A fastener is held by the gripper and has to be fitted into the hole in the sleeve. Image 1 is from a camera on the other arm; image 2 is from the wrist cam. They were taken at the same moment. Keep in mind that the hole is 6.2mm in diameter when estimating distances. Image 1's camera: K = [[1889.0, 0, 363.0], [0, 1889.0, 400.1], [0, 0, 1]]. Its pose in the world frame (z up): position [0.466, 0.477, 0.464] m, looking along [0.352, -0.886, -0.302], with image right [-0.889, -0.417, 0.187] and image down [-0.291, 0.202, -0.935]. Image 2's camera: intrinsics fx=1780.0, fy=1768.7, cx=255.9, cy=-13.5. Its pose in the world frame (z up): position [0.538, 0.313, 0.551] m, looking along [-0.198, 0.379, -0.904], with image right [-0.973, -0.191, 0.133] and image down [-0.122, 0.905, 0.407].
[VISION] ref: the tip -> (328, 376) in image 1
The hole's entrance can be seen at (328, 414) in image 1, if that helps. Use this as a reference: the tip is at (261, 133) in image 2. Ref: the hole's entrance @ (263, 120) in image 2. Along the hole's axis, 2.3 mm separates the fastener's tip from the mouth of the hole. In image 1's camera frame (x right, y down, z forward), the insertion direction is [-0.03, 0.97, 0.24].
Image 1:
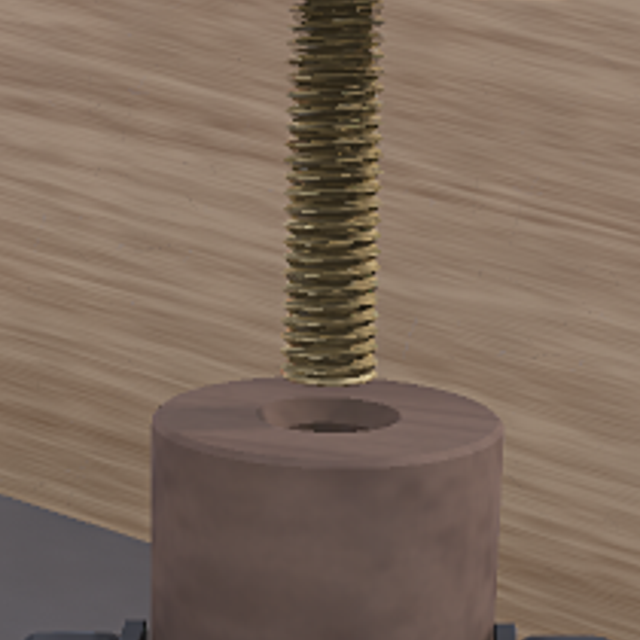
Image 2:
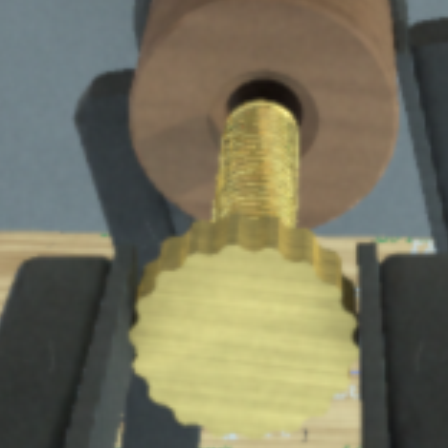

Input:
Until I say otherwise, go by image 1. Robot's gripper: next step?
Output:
It's lined up and straight, so guide it straight in.
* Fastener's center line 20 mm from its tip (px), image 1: (336, 40)
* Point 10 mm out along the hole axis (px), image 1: (332, 251)
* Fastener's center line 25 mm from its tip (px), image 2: (246, 309)
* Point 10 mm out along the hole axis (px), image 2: (258, 181)
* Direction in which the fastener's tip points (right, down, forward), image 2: [0.04, -0.38, 0.92]
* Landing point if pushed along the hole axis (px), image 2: (262, 120)
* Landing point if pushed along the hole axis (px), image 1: (327, 413)
